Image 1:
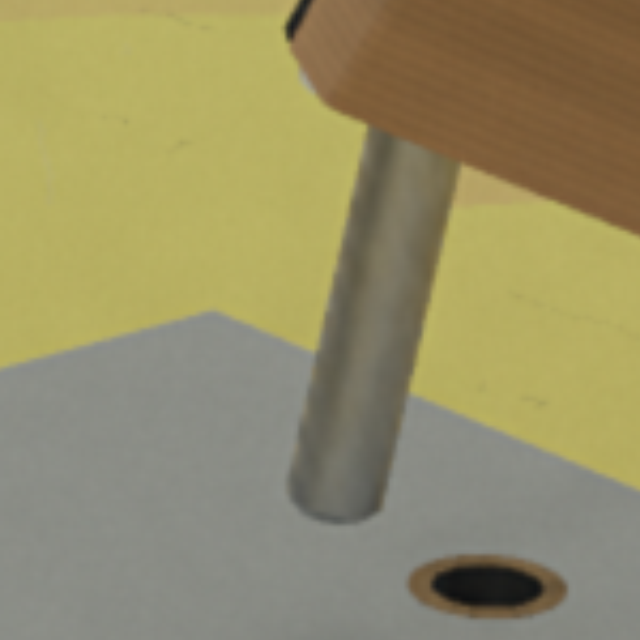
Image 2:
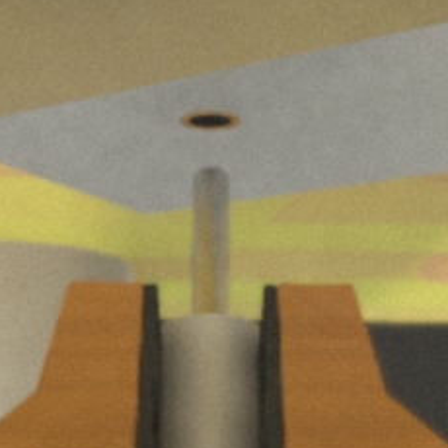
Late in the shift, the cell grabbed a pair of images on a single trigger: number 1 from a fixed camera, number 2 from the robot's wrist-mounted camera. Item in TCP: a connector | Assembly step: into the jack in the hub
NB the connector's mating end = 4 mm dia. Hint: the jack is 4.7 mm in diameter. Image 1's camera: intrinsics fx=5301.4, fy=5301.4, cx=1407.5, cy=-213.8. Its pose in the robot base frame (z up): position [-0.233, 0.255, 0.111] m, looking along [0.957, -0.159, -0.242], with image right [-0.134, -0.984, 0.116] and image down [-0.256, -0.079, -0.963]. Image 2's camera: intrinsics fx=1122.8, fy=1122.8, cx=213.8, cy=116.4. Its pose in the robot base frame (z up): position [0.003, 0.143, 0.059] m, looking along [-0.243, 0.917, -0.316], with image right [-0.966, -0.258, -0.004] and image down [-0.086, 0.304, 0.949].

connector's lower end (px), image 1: (330, 511)
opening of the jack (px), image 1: (487, 586)
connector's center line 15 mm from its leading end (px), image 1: (409, 167)
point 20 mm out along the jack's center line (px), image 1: (523, 130)
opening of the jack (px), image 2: (210, 121)
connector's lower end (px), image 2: (211, 171)
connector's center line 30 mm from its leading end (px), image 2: (209, 445)
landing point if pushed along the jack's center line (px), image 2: (211, 139)
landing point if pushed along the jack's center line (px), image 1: (324, 596)
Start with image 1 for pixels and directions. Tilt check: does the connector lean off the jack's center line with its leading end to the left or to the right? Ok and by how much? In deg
left, 8°
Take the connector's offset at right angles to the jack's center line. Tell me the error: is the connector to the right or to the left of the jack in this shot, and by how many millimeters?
To the left, 7 millimeters
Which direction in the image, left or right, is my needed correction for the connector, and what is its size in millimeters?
Right, 7 mm
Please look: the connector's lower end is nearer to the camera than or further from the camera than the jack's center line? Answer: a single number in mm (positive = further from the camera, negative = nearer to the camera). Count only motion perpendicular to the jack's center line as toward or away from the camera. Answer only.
-2
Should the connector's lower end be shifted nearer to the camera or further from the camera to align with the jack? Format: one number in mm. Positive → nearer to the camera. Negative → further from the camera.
-2
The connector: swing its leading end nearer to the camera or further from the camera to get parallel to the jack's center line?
further
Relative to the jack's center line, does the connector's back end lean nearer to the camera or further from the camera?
further
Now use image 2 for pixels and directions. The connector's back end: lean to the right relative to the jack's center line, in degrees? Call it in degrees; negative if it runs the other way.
0
